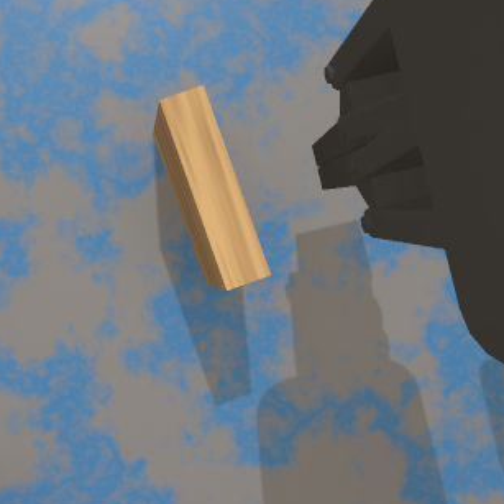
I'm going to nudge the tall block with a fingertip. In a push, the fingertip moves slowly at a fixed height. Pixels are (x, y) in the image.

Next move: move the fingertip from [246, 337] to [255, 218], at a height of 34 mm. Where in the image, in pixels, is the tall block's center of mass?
[204, 196]

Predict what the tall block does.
It slides, and turns counterclockwise by about 15° (seen from above).
